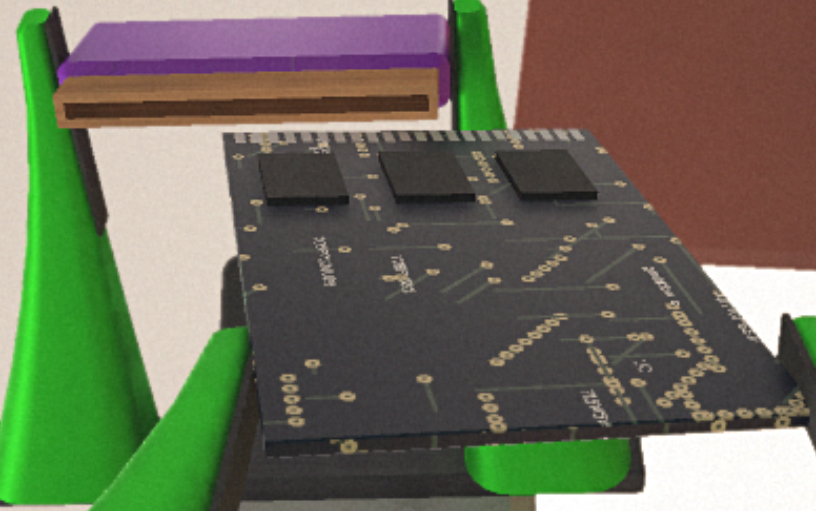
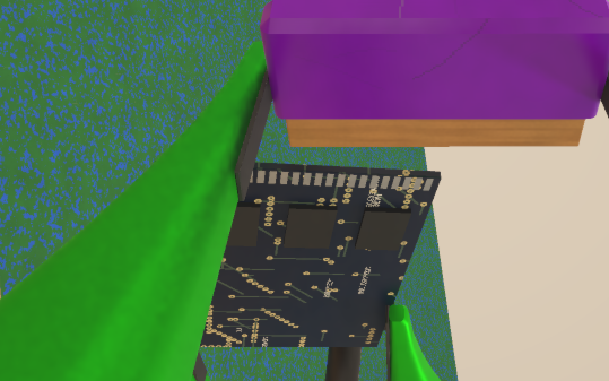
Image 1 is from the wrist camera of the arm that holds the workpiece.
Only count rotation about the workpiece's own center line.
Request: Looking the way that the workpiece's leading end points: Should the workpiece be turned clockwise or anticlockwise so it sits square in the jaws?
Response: anticlockwise
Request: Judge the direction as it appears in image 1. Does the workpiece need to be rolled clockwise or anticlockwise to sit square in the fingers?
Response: anticlockwise
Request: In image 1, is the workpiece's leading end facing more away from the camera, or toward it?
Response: away
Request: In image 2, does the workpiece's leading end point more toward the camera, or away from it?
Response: toward
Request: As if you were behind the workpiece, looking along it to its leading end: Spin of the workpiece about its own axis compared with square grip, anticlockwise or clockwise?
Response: clockwise
